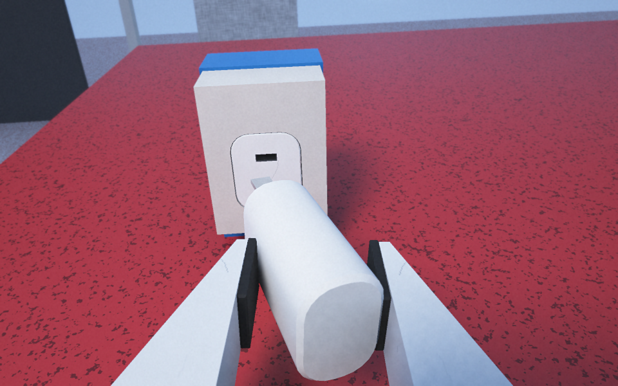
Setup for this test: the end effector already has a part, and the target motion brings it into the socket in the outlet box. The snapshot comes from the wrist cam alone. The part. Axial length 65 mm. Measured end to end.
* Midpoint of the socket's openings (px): (267, 173)
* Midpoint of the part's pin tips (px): (260, 196)
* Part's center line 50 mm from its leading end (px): (316, 291)
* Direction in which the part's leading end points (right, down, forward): [-0.36, -0.45, 0.82]
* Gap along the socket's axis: 18.5 mm
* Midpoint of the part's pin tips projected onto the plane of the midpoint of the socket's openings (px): (262, 171)

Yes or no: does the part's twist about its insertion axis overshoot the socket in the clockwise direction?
Yes

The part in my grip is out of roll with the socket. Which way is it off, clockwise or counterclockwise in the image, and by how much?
Clockwise, by 3°.
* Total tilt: 17°
